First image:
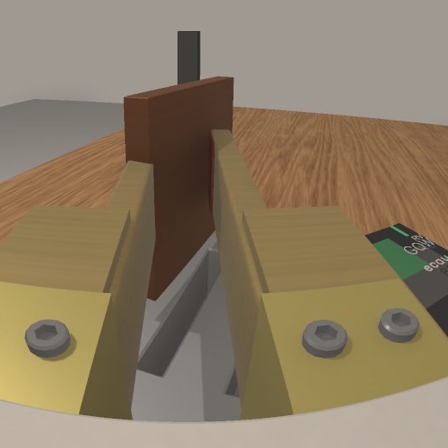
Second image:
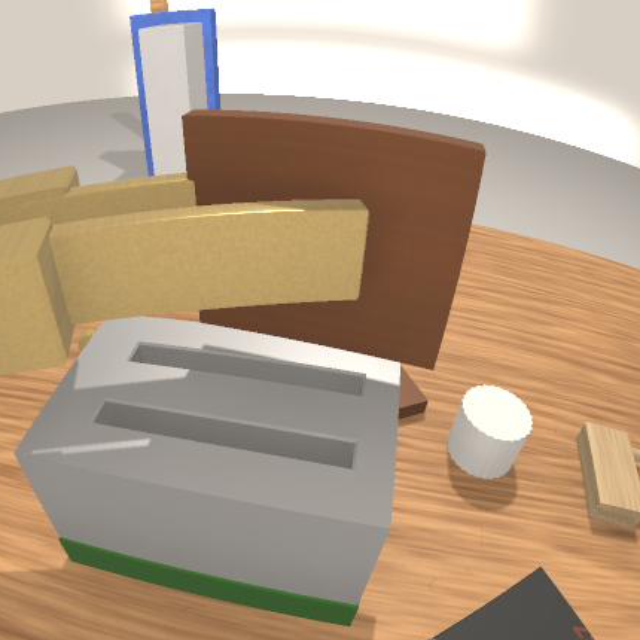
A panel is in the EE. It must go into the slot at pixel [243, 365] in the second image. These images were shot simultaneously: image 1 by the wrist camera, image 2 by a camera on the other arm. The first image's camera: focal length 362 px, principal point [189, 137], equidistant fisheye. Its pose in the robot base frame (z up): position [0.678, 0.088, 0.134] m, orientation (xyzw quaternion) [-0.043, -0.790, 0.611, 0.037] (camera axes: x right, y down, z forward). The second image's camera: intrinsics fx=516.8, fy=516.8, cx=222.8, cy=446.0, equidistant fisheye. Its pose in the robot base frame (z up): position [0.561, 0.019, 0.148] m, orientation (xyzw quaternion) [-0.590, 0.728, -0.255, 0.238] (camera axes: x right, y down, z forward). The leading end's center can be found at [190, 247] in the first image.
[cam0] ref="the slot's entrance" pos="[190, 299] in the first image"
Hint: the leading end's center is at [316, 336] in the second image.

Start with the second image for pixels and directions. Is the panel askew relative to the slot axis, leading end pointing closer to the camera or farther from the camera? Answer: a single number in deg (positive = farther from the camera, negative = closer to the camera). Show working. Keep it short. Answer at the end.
If it were straight, the panel would be seen about 53° from end-on
It's seen about 53° from end-on
Its back end leans 53 - 53 = 0°
So: 0
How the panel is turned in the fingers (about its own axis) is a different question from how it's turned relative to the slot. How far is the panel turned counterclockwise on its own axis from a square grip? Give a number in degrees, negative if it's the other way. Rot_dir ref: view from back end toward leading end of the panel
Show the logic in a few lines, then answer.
Across its leading end, its midline runs from [204, 316] to [433, 362]
Square in the fingers, that would run from [196, 346] to [425, 331]
So it's rolled about 25° clockwise
So: -25
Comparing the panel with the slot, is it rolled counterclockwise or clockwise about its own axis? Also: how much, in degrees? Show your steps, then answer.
Across its leading end, its midline runs from [204, 316] to [433, 362]
Matched to the slot, that would run from [201, 321] to [433, 356]
So it's rolled about 5° clockwise
So: 5 degrees clockwise
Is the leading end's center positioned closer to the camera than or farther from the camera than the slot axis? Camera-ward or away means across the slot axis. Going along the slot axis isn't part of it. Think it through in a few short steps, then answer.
The second image: leading end at [316, 336], slot at [243, 365]
The first image: leading end at [190, 247], slot at [190, 299]
Let g be the gap along the axis, d the offset away from the second image's camera, and s the offset to the right in the second image
s ≈ 19.3 mm
In the second image it looks 7.4 mm out along the axis: 0.76 g + 0.64 d - 0.06 s = 7.4
In the first image it looks -0.2 mm across the axis (right is positive): -0.99 d + 0.17 s = -0.2
Solving: g = 8.3 mm, d = 3.5 mm
So: farther
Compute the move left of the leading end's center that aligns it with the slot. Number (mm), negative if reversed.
19.3
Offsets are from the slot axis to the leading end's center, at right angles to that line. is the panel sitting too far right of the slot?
yes
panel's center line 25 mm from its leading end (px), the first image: [191, 183]
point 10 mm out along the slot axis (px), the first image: [191, 275]
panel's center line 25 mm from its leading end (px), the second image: [323, 253]
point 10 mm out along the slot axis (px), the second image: [242, 336]
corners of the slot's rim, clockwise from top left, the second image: [139, 342], [363, 374], [361, 394], [128, 359]
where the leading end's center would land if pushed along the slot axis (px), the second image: [314, 360]
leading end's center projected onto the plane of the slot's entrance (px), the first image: [190, 266]
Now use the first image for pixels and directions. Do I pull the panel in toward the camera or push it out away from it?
Pull it in toward the camera, 19.6 mm.
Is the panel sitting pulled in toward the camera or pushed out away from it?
Pushed out away from the camera, 19.6 mm.
